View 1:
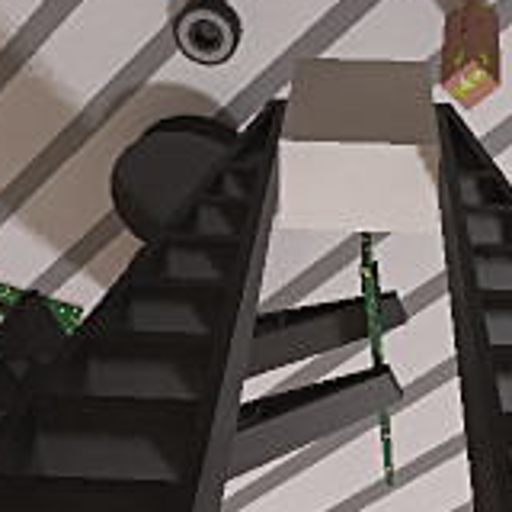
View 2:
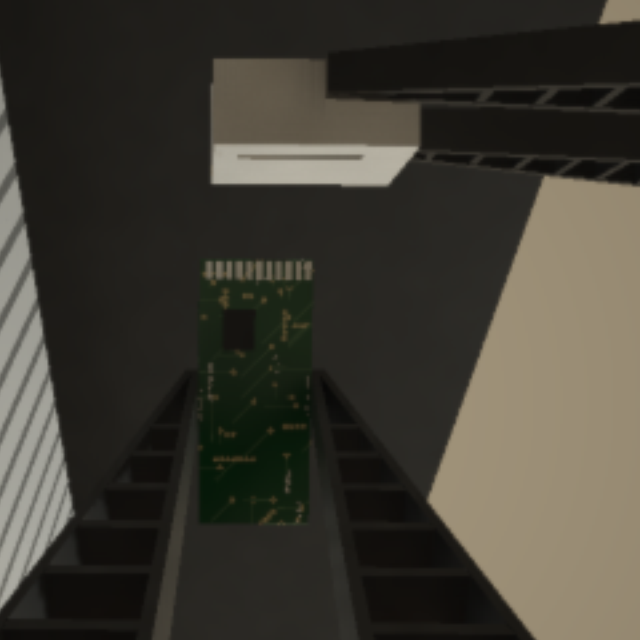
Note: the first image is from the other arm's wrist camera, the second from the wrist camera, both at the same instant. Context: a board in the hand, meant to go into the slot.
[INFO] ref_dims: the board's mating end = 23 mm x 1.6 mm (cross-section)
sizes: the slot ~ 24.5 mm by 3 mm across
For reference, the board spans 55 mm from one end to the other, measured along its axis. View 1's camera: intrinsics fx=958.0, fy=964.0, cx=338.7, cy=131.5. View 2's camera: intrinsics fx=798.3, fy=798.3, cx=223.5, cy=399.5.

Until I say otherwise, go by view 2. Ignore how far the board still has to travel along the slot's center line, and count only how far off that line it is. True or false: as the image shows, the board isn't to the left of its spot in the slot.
False

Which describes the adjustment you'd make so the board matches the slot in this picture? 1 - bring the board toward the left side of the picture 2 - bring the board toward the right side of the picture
2

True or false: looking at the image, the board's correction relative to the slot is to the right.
True

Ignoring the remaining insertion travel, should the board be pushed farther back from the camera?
No.

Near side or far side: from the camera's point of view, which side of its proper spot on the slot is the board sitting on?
Far side

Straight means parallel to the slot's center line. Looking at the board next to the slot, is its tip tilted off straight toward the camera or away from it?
Its tip is tilted off toward the camera.

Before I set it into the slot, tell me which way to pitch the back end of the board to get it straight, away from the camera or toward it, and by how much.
Toward the camera by 7°

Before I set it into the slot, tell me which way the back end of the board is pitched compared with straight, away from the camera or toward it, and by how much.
Away from the camera by 7°
